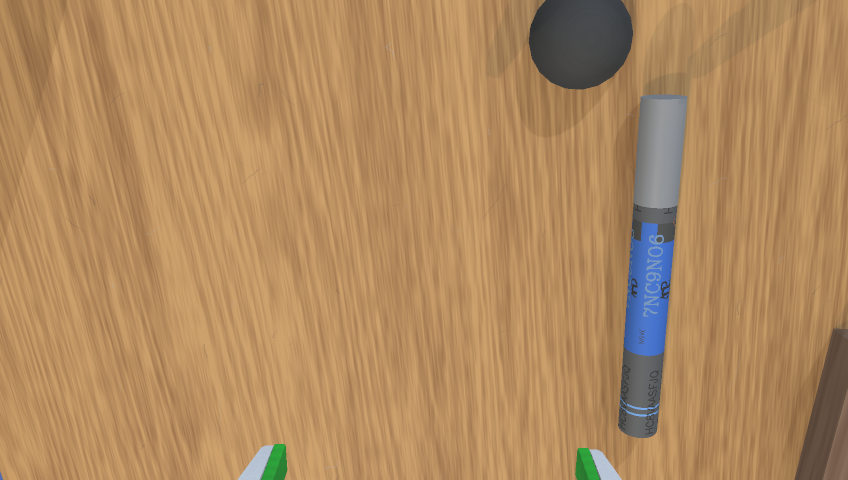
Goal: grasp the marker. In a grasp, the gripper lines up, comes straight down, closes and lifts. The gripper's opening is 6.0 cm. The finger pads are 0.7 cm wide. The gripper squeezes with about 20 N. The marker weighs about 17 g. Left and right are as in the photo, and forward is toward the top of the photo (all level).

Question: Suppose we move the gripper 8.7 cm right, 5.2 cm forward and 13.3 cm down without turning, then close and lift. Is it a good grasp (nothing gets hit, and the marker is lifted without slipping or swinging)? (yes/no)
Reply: yes

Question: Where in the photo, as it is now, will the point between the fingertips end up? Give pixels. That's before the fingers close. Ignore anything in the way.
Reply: (668, 120)

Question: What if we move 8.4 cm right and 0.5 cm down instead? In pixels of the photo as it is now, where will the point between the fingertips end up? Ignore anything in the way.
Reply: (827, 447)

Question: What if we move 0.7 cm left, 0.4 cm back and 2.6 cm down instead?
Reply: (402, 406)

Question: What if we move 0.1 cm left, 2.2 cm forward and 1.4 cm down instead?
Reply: (427, 333)

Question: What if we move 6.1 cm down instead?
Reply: (432, 329)
